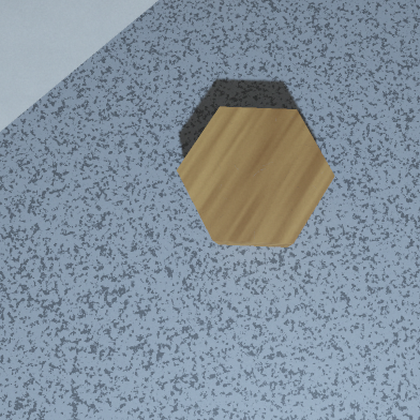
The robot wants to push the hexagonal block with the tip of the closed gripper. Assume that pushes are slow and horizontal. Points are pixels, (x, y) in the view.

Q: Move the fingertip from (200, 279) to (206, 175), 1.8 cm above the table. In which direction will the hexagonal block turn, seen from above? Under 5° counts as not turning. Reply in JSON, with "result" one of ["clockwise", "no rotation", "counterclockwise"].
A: {"result": "clockwise"}
